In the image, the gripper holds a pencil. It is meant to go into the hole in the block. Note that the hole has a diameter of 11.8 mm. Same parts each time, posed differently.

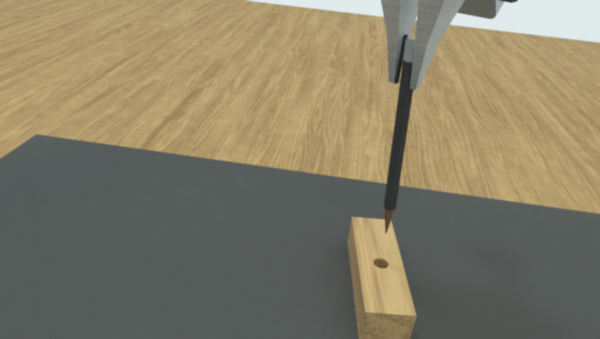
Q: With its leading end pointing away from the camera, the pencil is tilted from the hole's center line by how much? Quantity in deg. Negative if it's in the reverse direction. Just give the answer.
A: -2
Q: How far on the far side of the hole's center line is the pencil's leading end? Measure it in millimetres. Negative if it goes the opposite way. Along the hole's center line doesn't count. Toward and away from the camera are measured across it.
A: -2
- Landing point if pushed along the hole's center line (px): (379, 263)

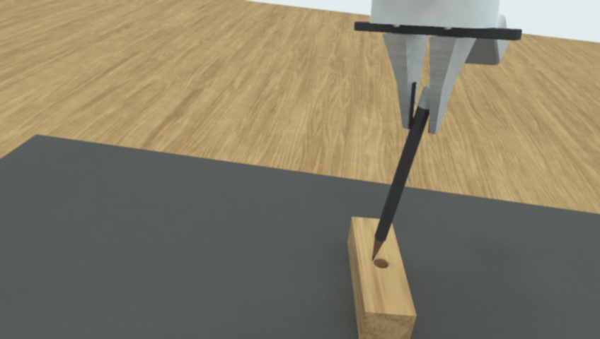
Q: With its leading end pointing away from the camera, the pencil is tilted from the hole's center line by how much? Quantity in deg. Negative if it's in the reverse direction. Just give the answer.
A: -3
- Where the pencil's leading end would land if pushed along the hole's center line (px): (372, 261)

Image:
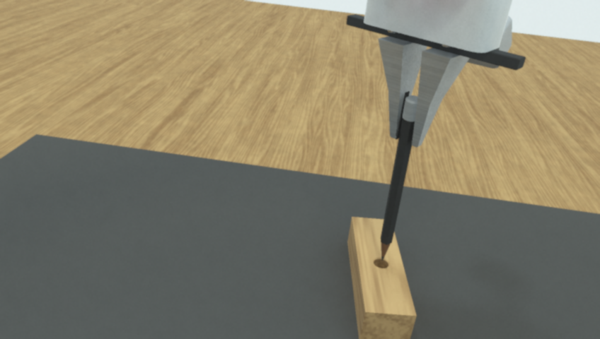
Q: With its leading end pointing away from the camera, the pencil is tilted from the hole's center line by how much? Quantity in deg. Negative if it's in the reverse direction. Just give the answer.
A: 10
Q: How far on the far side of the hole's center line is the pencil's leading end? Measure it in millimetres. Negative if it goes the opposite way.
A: 0
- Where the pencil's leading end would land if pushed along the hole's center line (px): (381, 262)

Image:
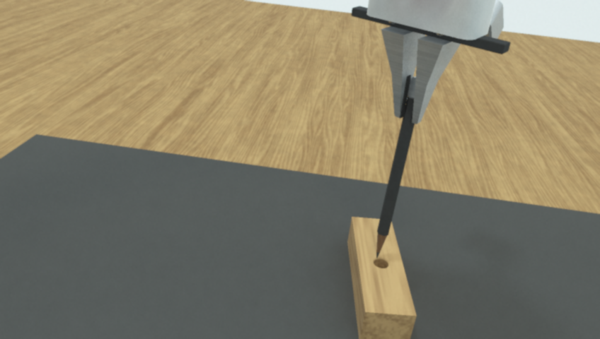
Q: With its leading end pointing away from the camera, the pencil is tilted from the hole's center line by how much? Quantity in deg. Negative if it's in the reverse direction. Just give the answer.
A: -9
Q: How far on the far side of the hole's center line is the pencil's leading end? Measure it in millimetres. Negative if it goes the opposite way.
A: 4
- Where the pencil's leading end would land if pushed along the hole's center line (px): (376, 258)

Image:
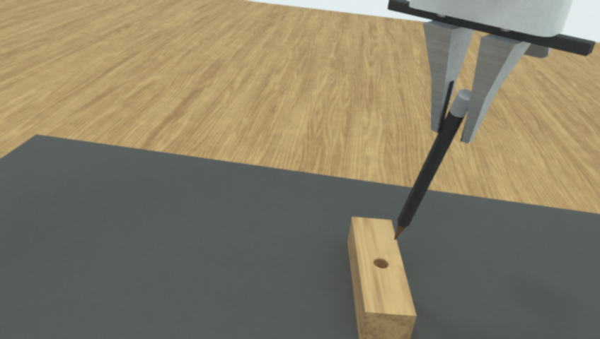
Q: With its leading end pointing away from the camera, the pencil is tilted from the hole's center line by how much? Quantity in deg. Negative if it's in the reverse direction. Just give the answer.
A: 18
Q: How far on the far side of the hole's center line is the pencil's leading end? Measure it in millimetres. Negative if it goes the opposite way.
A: 3
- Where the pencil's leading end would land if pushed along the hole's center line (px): (389, 262)

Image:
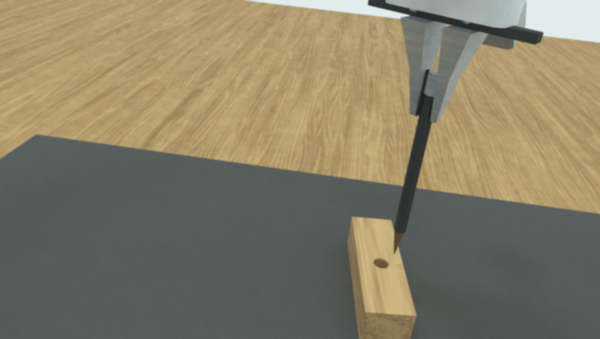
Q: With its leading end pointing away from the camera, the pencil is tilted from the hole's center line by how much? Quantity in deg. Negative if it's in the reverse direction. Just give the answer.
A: 0
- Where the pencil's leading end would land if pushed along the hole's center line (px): (391, 264)

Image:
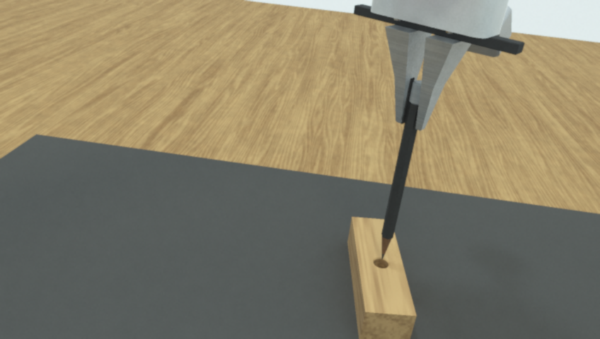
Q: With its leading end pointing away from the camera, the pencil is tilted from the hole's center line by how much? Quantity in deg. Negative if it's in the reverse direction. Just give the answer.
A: 0
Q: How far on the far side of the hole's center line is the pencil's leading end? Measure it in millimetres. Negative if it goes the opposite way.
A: 0
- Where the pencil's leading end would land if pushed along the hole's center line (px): (381, 262)

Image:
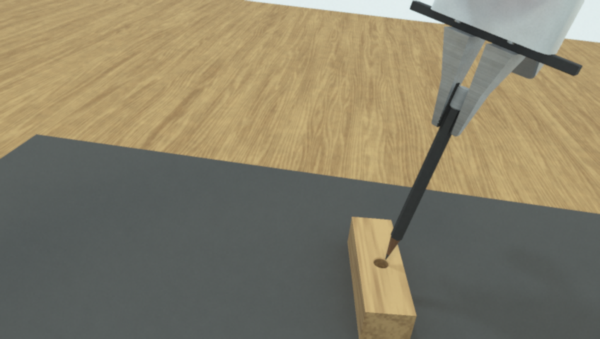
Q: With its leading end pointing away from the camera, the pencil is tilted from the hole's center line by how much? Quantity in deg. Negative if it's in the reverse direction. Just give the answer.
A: -3
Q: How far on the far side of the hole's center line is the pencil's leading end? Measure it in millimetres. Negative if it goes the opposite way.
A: -2
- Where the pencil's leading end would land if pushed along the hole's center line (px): (384, 264)
